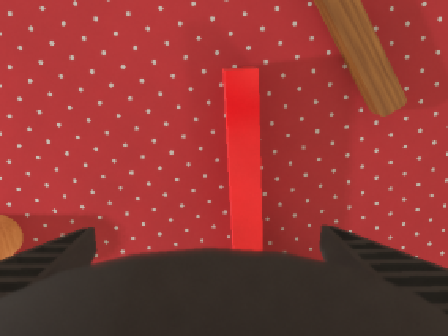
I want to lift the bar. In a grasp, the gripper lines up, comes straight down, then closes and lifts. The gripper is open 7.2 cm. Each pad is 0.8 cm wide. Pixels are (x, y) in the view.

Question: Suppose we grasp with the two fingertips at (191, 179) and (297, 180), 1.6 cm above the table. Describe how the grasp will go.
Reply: It's held firmly, and lifts cleanly.
